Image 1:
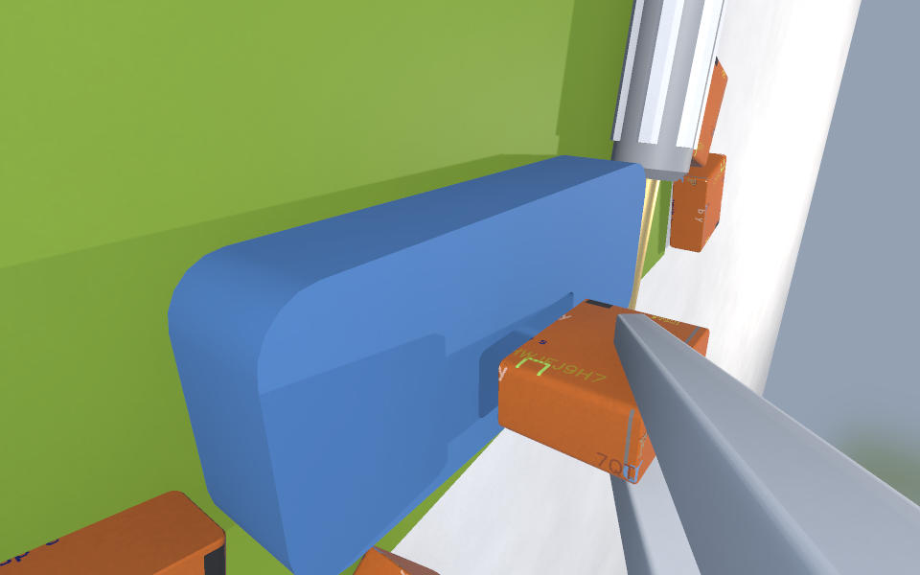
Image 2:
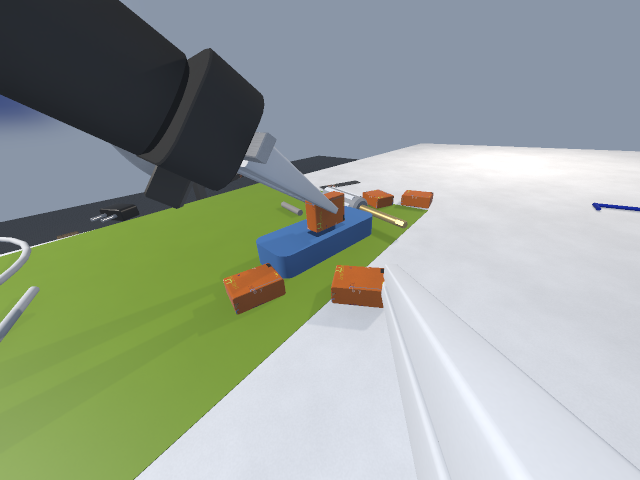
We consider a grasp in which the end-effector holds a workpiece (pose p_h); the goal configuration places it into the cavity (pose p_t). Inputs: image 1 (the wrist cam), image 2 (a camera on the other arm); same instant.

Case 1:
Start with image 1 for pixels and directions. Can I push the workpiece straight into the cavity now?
Yes. It's lined up and straight, so guide it straight in.
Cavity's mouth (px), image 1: (530, 349)
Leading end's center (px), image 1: (546, 356)
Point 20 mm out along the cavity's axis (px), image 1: (621, 381)
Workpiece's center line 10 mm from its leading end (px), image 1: (591, 370)
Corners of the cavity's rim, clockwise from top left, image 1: (479, 353), (574, 289), (569, 346), (478, 421)
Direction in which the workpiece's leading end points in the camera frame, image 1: [-0.79, -0.22, 0.57]
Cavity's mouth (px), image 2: (326, 228)
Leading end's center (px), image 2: (326, 224)
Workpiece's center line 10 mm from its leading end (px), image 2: (326, 214)
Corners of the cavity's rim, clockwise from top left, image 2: (306, 232), (334, 220), (345, 224), (317, 237)
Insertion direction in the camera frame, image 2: [0.05, 0.88, 0.46]
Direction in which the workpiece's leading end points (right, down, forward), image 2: [0.06, 0.89, 0.45]
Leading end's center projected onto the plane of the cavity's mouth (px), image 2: (326, 228)
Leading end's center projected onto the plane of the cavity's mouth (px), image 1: (530, 350)

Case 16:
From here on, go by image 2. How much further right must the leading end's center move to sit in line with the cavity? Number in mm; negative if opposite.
-0.2

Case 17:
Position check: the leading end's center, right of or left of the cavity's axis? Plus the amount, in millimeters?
0.2 mm right
